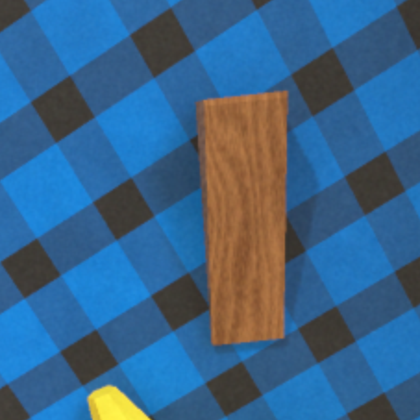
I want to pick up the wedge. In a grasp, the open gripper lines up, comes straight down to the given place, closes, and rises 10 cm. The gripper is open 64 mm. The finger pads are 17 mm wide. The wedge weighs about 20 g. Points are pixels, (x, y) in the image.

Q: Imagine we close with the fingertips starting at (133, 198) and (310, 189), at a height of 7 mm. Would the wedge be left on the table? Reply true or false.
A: false
